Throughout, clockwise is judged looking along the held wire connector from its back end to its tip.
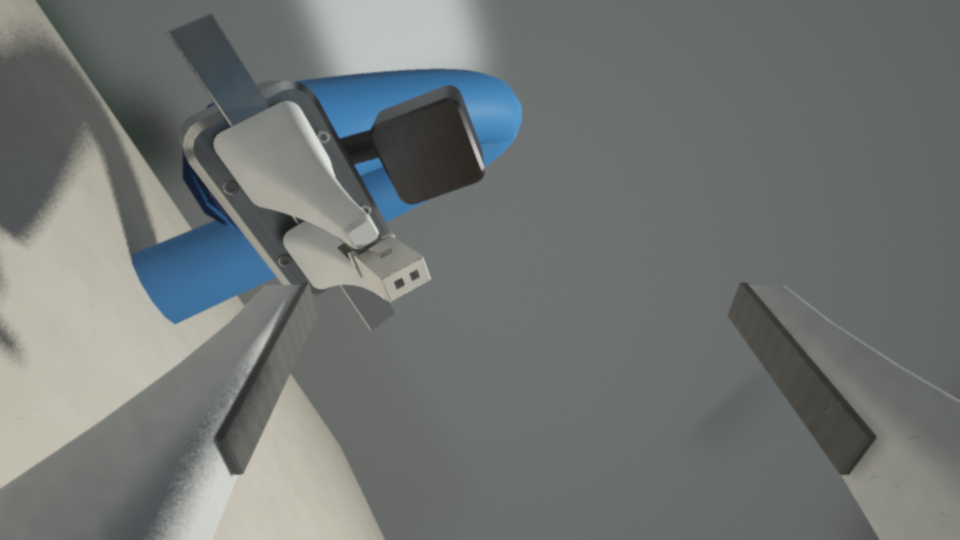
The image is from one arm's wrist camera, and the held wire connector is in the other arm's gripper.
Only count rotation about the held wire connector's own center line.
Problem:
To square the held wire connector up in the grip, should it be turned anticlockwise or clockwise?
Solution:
Clockwise
